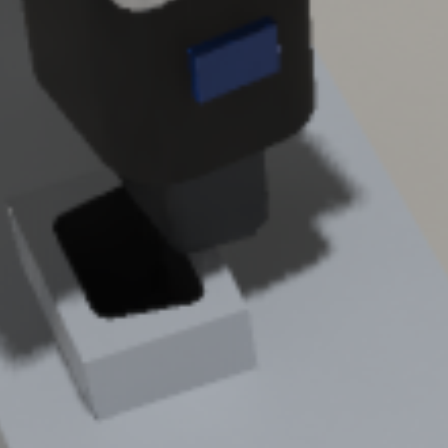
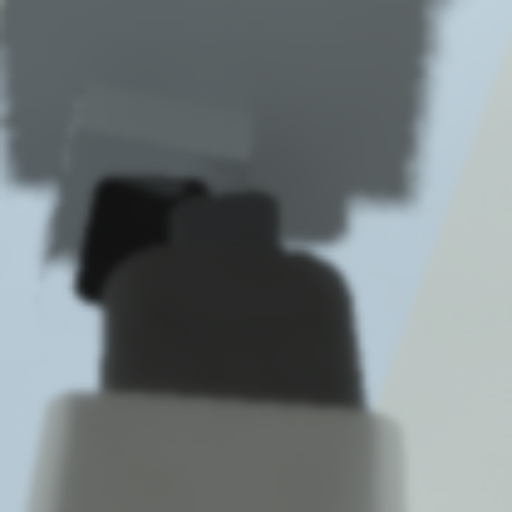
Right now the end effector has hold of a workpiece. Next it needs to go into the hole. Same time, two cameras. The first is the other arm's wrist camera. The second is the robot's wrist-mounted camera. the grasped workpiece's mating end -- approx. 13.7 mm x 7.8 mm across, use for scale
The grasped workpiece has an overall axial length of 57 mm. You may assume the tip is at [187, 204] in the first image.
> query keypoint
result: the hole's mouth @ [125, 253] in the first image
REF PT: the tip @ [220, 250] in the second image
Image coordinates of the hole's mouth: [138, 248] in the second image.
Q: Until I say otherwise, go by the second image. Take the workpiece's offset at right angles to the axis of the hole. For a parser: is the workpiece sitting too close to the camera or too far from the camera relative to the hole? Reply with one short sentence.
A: It is too close to the camera.
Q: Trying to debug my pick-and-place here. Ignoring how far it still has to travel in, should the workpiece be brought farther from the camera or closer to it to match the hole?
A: Farther
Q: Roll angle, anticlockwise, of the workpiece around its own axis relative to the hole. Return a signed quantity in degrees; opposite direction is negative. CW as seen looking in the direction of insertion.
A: 10
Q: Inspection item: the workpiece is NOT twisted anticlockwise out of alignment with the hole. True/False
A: False
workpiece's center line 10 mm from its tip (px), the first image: [176, 106]
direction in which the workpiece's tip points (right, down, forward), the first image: [-0.03, 0.60, 0.80]
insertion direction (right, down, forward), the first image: [0.02, 0.59, 0.81]
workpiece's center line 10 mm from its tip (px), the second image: [223, 336]
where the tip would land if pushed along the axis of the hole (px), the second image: [220, 242]
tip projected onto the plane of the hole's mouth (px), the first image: [189, 213]
